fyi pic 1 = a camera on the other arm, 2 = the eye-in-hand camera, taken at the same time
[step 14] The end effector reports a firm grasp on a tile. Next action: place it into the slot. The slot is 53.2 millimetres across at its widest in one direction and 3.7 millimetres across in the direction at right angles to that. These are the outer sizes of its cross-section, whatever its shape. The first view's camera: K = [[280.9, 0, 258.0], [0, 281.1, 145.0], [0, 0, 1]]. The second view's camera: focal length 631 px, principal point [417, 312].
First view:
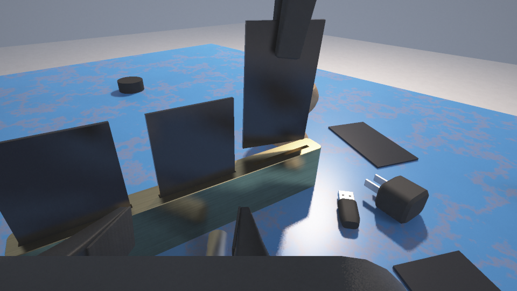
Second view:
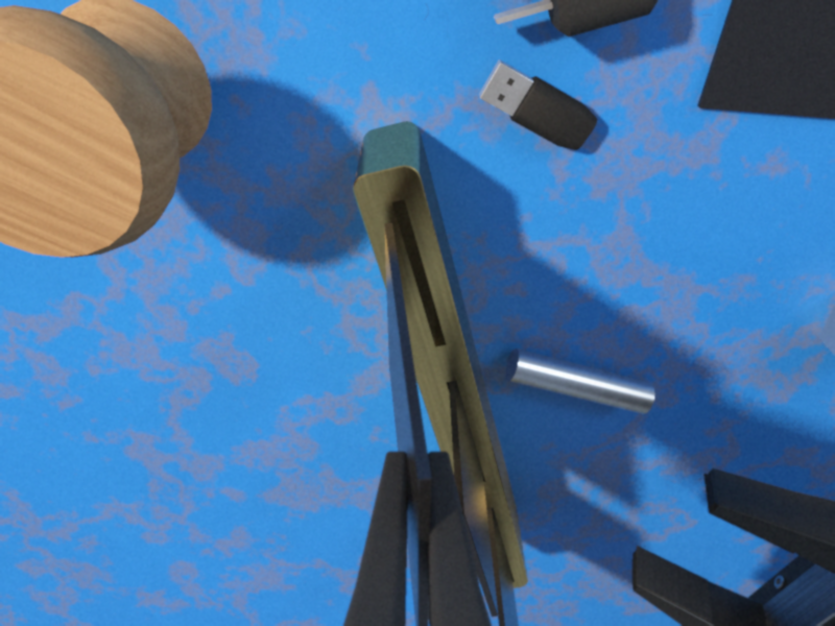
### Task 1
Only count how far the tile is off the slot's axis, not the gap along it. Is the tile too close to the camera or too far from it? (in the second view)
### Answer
Too far
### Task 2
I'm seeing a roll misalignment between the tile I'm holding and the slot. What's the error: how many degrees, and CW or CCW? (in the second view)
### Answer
14° CW
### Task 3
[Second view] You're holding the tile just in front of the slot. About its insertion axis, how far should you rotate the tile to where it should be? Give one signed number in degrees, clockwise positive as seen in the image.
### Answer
-14°
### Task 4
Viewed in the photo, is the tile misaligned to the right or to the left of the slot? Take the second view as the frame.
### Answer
Left
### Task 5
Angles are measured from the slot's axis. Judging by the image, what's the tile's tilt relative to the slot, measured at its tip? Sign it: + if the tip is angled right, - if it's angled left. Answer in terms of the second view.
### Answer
-6°
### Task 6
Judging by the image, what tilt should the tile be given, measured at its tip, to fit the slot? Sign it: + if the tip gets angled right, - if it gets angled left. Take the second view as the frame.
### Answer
6°
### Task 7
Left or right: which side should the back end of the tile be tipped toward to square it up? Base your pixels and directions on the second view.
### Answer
Left
